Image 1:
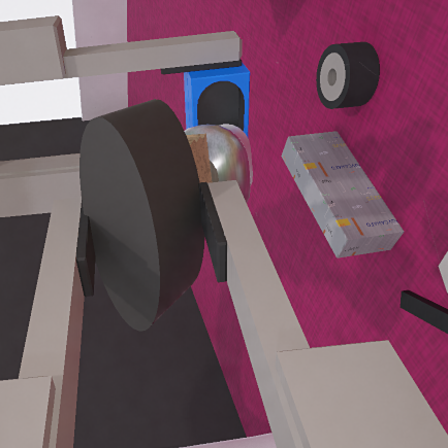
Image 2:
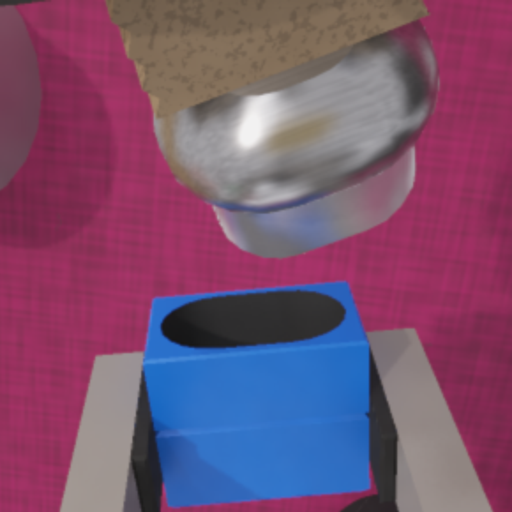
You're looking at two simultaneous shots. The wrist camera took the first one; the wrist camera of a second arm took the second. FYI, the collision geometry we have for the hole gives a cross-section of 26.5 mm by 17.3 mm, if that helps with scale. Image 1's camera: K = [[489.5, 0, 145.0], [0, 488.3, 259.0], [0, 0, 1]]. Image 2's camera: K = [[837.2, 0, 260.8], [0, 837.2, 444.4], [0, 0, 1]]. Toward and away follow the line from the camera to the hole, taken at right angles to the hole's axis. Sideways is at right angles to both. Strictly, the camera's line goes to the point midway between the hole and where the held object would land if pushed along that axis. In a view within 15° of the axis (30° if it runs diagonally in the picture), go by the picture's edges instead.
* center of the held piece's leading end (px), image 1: (229, 161)
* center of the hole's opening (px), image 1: (220, 117)
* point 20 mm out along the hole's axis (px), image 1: (231, 138)
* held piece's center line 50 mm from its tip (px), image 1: (159, 207)
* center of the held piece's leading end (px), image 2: (316, 194)
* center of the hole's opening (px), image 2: (252, 317)
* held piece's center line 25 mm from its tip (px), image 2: (279, 41)
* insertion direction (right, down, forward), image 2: [0.07, 0.83, 0.56]
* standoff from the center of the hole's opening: 16.8 mm
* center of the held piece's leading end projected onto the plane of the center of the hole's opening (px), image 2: (320, 311)
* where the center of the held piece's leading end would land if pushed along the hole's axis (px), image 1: (221, 142)
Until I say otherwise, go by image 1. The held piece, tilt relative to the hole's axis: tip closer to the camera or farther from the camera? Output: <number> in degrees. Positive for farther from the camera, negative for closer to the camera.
+24
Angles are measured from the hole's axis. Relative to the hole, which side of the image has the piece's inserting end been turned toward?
Right
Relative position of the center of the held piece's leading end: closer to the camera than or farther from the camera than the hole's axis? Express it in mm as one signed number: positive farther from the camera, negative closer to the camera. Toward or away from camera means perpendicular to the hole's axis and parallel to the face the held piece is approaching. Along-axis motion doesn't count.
+8.9
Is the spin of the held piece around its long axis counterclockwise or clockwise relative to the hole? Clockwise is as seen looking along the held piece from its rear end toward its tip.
counterclockwise
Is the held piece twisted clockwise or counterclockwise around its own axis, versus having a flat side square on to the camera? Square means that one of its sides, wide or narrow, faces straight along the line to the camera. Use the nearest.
clockwise
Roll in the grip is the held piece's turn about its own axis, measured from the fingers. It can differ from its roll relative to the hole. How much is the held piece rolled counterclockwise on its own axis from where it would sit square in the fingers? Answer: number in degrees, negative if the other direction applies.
+4
